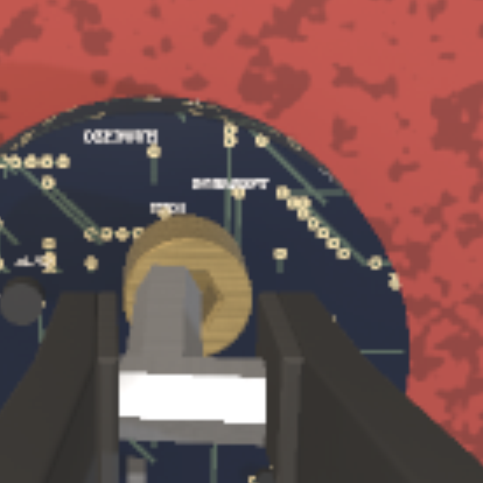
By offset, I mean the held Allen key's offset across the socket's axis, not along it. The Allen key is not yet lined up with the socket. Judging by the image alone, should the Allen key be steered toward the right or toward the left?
Toward the right
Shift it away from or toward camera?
Away
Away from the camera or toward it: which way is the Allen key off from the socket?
toward
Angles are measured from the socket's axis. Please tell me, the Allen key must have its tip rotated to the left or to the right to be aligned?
To the left.
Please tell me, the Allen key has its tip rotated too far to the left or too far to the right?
Too far to the right.
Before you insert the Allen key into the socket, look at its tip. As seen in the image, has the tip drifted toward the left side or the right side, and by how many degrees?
The right side, 3 degrees
